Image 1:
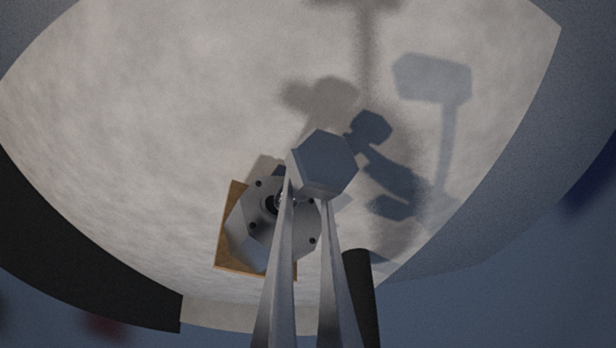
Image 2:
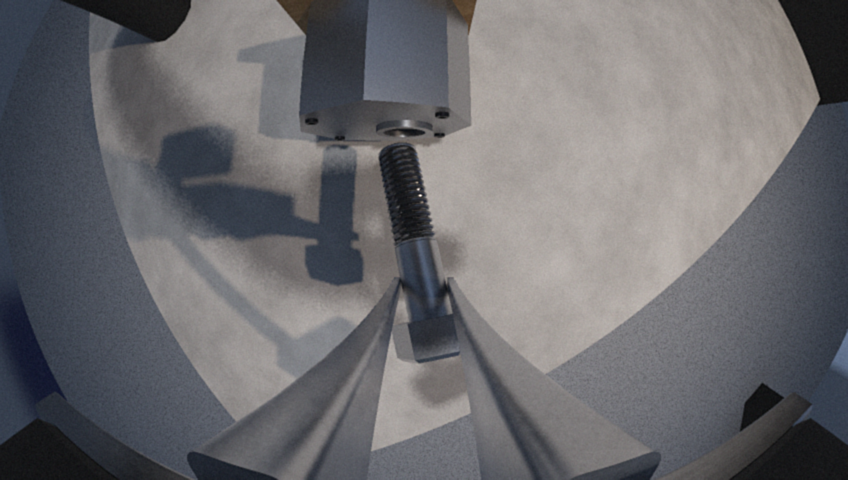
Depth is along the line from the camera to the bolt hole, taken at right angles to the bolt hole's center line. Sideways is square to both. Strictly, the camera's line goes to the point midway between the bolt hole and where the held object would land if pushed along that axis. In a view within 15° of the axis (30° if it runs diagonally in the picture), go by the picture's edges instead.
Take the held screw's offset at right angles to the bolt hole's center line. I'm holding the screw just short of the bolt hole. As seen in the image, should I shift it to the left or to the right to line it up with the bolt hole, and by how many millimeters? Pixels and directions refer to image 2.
To the right, 4 mm
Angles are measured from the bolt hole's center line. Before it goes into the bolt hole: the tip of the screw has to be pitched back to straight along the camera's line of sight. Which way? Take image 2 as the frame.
Toward the lens
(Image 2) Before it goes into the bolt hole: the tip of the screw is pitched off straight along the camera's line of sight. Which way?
Away from the lens
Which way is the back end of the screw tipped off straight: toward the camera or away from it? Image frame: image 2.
The back end is tipped toward the camera.
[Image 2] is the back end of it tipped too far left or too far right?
right
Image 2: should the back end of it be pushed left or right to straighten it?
left
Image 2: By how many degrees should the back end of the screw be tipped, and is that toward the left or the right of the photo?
10°, toward the left.
